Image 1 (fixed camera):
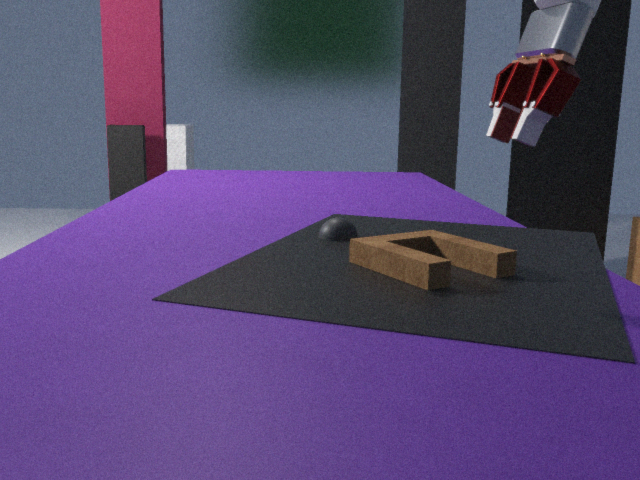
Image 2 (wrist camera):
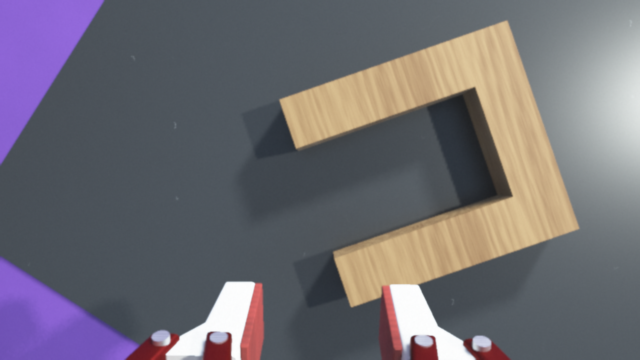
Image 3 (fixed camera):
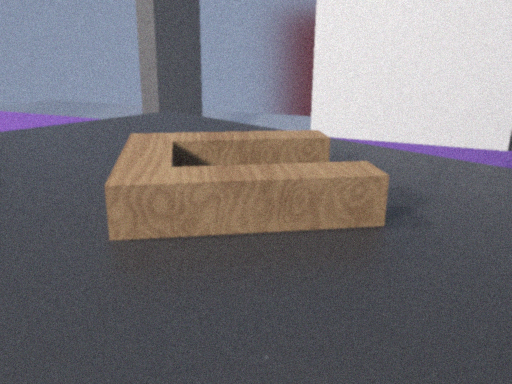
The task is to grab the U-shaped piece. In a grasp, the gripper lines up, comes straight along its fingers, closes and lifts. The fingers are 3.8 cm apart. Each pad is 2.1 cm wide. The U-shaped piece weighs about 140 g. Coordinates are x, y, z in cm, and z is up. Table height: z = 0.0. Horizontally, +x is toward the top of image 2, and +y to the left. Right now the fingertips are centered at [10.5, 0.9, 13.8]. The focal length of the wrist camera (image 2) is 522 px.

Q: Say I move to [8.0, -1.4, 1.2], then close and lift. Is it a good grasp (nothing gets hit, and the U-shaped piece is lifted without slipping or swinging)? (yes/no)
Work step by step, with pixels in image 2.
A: Open fingertips: [330, 297] and [397, 298]
Their height above the table: 1.2 cm
Way in: a finger hits the U-shaped piece at [399, 286].
Answer: no
